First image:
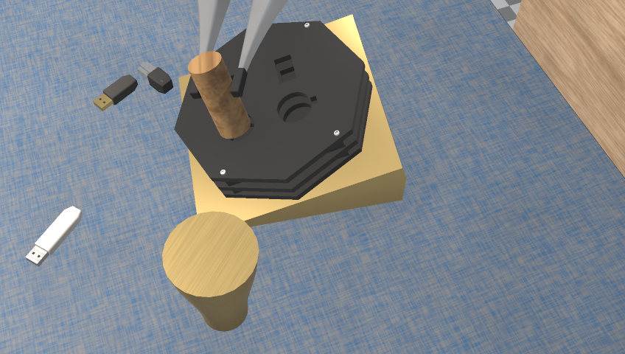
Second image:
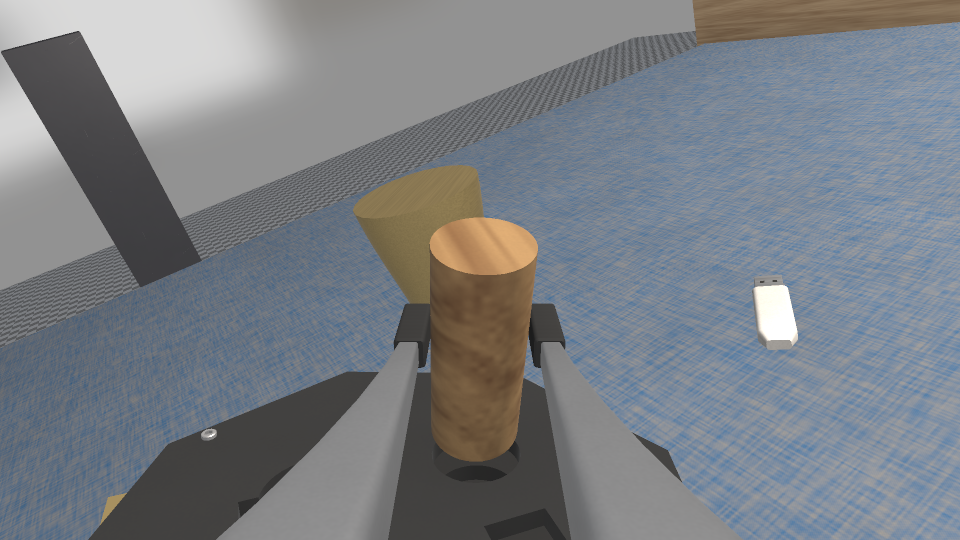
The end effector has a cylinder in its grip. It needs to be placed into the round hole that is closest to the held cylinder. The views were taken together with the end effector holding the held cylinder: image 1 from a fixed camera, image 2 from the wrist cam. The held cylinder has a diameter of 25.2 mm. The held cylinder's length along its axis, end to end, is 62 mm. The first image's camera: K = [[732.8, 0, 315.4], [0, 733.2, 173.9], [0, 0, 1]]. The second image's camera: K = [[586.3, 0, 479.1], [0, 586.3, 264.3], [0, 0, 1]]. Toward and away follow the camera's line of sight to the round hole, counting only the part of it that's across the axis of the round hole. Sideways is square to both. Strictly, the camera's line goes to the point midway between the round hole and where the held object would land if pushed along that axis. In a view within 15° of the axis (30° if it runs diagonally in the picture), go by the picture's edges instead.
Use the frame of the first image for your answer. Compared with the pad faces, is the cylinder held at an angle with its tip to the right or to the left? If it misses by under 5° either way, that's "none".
none
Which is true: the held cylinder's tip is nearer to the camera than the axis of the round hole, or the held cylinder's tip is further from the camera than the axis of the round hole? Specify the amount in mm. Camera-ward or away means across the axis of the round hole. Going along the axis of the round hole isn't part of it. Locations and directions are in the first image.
3.6 mm nearer
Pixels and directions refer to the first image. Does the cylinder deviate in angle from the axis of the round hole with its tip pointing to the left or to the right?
Left
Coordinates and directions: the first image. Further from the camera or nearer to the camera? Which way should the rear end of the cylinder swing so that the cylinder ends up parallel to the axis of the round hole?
Nearer
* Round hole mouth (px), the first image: (238, 126)
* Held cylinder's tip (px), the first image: (235, 127)
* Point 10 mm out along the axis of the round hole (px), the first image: (233, 119)
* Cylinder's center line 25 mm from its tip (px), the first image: (223, 102)
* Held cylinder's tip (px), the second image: (474, 425)
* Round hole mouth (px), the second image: (476, 452)
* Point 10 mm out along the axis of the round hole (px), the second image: (475, 423)
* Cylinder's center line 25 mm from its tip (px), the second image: (477, 362)
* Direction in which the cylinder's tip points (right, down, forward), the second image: [-0.04, 0.83, 0.56]
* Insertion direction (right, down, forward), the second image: [0.00, 0.94, 0.34]
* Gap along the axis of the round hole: 6.1 mm
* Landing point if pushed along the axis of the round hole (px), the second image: (474, 443)
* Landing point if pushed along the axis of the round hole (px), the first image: (238, 131)
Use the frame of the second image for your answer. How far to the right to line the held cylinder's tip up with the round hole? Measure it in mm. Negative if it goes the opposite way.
0.5
